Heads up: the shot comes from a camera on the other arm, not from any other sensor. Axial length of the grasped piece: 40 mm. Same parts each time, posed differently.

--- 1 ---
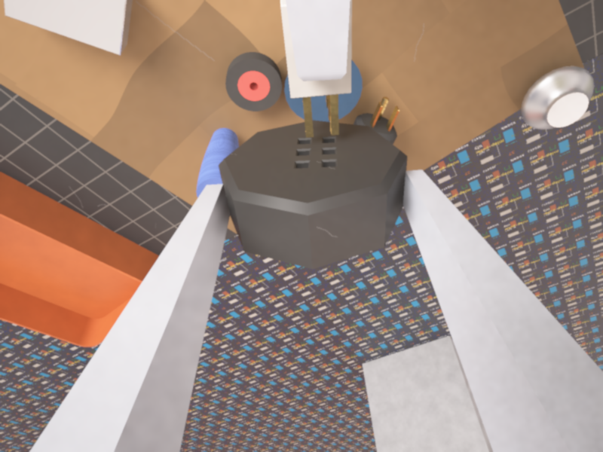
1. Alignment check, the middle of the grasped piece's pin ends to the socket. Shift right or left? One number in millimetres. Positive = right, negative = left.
-1.8
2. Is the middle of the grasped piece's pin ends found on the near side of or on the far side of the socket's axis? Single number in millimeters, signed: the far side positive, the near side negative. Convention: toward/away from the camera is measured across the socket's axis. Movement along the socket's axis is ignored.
13.9
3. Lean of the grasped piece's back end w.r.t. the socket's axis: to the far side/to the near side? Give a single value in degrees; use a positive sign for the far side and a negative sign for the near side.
-11
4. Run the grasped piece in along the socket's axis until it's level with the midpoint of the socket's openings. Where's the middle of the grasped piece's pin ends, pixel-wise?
(320, 132)

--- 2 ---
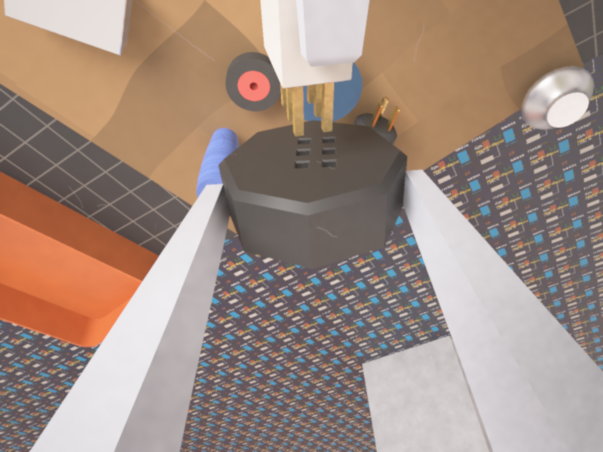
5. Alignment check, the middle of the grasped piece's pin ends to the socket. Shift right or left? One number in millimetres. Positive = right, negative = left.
2.4
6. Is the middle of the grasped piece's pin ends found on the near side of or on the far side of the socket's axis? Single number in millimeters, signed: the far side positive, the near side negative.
-1.7
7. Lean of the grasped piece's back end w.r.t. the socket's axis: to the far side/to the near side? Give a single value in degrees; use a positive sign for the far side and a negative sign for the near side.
-9
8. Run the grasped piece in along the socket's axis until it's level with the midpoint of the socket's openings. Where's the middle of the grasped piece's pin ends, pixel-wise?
(308, 154)

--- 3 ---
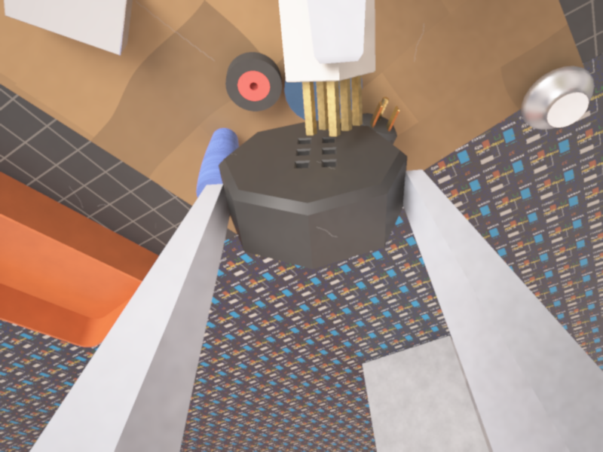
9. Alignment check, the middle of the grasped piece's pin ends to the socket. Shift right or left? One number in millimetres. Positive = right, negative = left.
-6.3
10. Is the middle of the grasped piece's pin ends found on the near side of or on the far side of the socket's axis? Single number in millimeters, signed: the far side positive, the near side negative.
6.7
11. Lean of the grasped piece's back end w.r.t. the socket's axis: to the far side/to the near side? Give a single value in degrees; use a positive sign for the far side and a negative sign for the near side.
12
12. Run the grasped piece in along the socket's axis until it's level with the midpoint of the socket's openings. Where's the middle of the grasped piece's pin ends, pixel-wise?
(335, 141)
